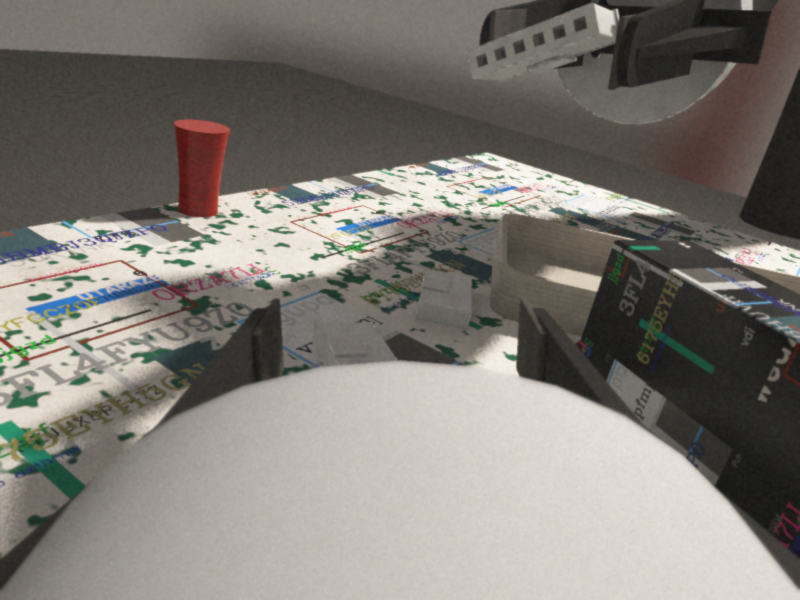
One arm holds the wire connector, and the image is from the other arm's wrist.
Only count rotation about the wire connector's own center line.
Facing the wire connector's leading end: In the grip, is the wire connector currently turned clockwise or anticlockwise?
Anticlockwise
